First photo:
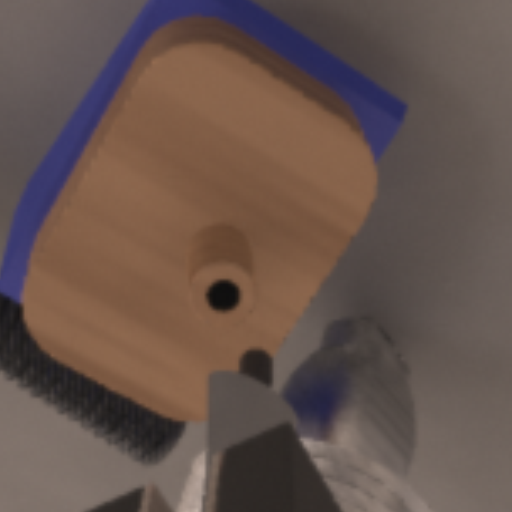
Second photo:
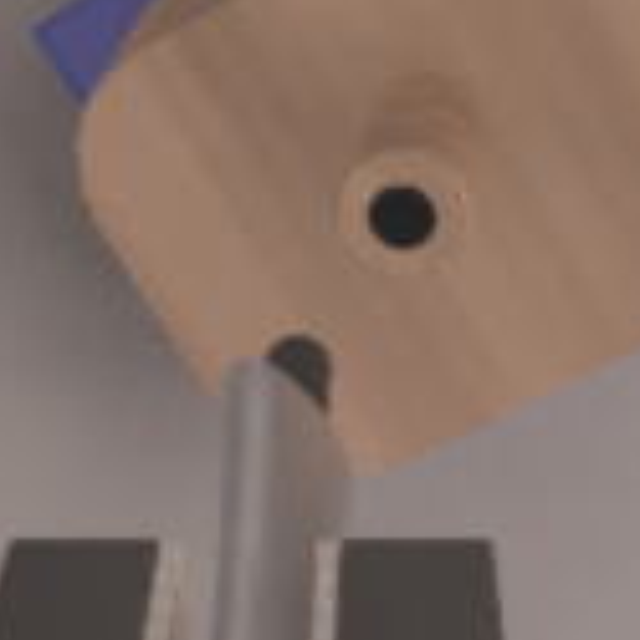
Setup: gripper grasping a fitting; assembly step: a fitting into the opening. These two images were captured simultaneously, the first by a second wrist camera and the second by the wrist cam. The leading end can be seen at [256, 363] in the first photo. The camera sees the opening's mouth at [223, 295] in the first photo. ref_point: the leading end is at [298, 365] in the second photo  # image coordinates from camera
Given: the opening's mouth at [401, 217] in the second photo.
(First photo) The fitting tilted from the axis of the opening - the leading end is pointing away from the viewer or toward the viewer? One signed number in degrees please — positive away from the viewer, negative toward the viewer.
-1
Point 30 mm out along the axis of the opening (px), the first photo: [233, 390]
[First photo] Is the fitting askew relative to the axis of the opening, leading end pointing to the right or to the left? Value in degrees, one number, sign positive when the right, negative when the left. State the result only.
6
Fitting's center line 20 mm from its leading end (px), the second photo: [281, 527]
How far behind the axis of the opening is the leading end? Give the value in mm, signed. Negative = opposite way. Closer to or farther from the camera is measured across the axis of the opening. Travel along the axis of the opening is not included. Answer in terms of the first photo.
-1
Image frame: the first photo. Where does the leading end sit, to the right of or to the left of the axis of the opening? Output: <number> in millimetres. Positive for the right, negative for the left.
3
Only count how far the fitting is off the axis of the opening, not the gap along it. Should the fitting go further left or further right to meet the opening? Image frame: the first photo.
left
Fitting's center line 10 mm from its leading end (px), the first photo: [252, 401]
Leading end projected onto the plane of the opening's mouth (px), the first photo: [246, 287]
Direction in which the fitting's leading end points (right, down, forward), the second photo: [0.00, -0.57, 0.82]
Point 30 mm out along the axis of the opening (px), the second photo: [340, 410]
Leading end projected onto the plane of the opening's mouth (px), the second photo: [353, 210]
